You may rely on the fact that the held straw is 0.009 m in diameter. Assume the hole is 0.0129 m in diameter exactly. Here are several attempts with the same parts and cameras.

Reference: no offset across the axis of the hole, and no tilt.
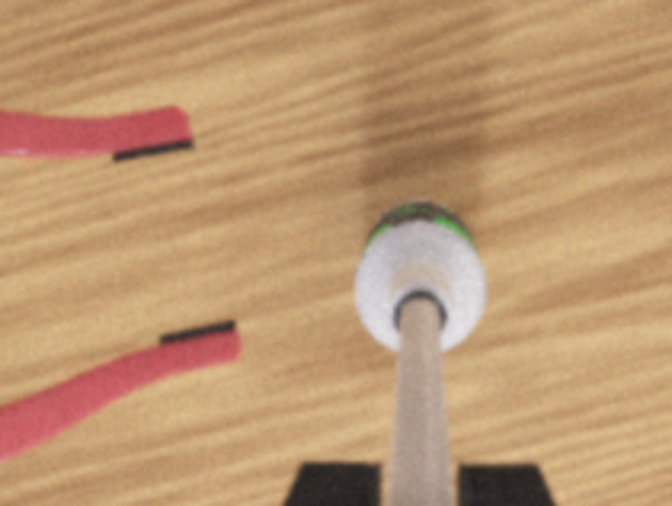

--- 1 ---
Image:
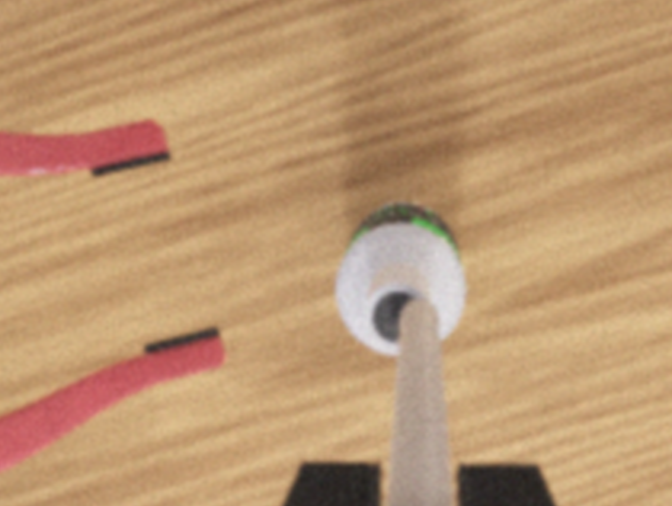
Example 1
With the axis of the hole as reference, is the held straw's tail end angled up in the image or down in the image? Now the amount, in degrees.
0.0°

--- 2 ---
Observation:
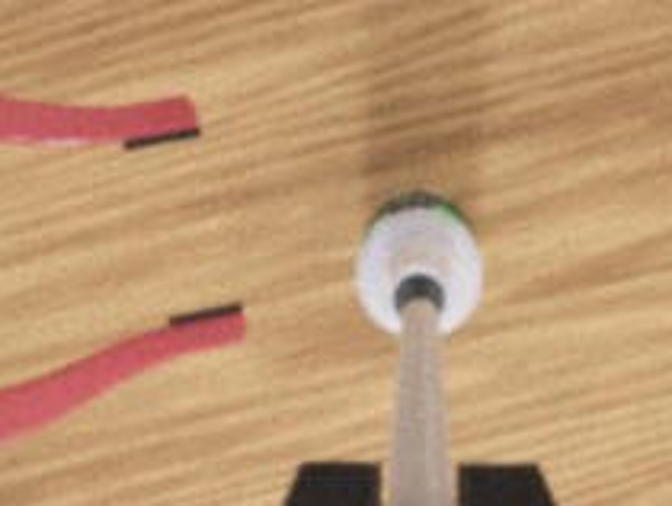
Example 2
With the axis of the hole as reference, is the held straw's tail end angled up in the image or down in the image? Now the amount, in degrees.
0.0°

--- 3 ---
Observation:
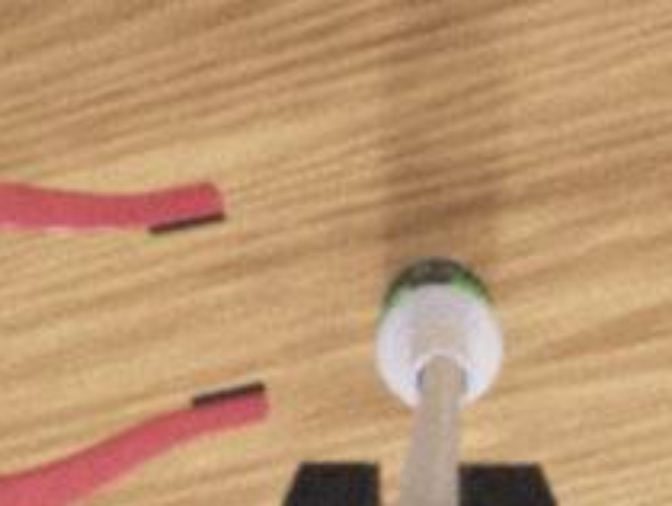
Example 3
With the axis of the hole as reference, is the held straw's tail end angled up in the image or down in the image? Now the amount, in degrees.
Up, 5.5°

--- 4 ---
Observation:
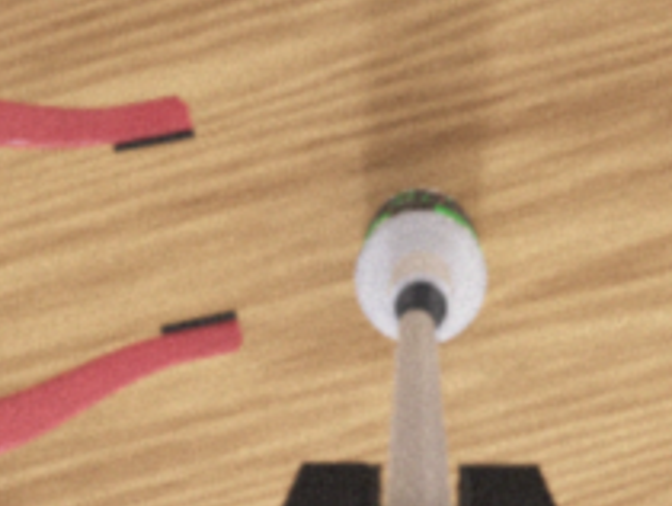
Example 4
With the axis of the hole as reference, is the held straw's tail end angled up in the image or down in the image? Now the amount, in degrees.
Up, 2.2°

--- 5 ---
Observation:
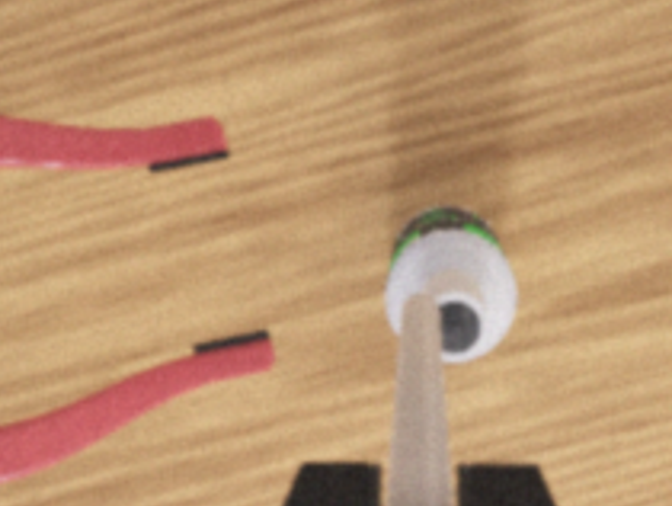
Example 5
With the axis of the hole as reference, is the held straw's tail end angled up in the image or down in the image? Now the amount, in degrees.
0.0°

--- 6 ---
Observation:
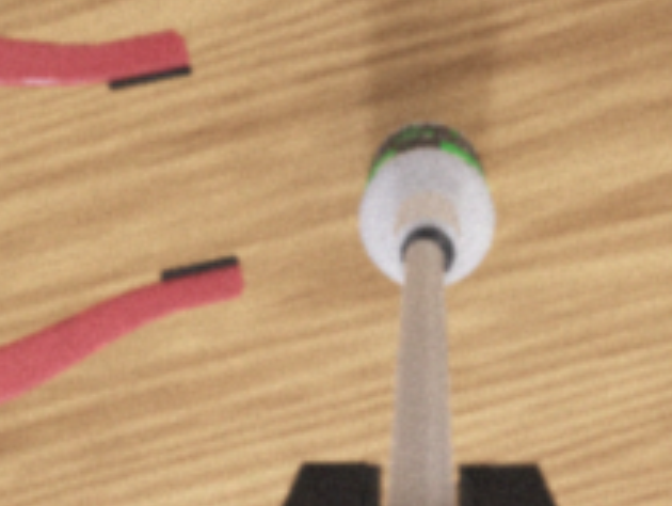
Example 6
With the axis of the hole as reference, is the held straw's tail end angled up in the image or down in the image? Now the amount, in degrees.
Down, 0.6°
